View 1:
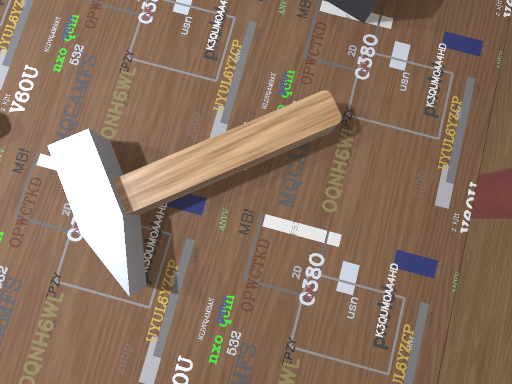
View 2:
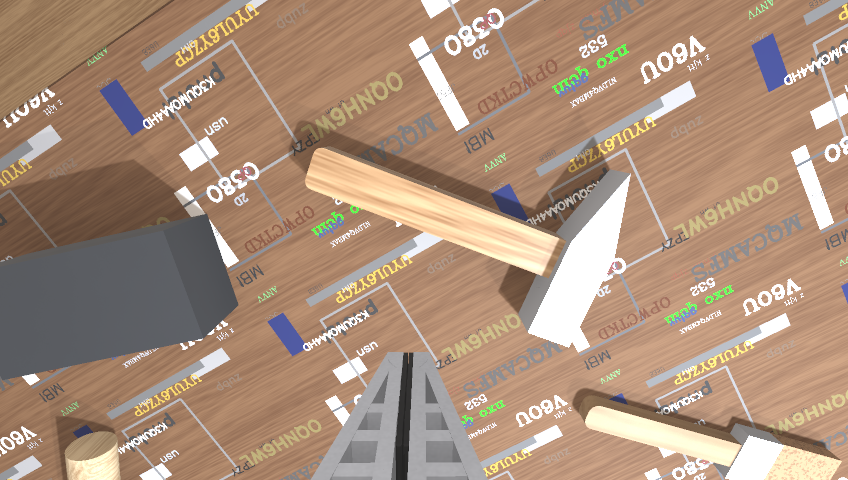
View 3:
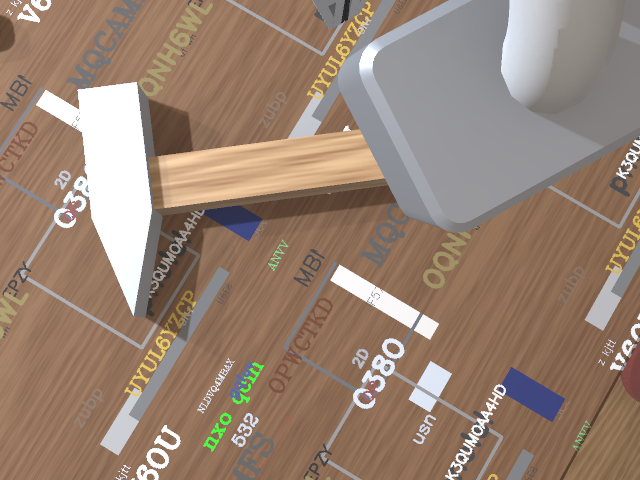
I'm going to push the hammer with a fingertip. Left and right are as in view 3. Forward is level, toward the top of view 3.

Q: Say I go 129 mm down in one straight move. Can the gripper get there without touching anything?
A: Yes
